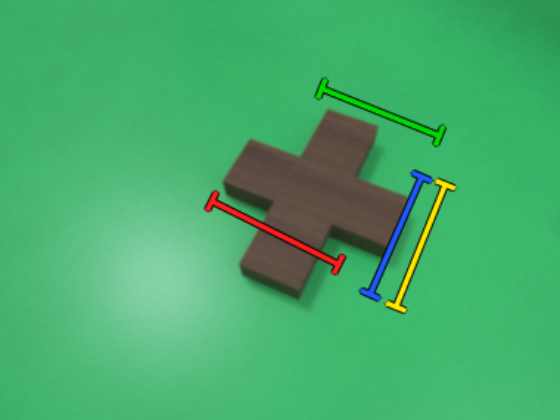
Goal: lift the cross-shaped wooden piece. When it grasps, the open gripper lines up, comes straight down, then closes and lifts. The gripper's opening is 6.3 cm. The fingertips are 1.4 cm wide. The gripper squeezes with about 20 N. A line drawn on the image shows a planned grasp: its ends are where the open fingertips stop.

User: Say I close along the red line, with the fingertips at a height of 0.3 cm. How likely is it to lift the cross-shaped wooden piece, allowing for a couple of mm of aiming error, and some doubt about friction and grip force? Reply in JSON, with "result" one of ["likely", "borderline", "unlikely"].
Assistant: {"result": "likely"}
